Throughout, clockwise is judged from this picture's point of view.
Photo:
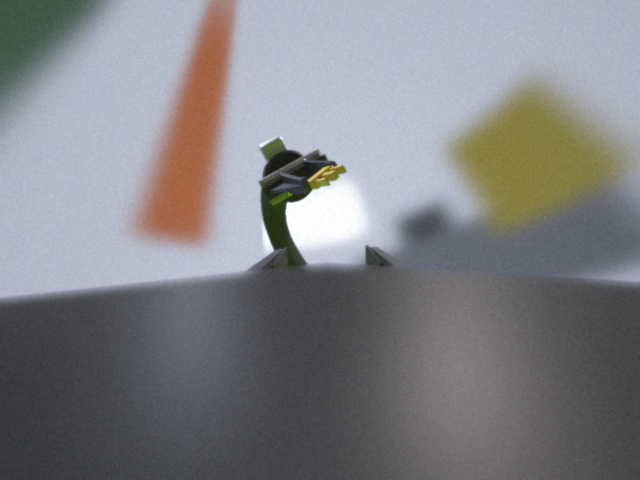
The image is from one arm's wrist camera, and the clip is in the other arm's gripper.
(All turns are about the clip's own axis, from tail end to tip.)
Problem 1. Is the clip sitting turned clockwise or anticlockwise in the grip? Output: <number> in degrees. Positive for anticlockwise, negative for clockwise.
8

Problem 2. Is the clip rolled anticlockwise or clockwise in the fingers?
anticlockwise
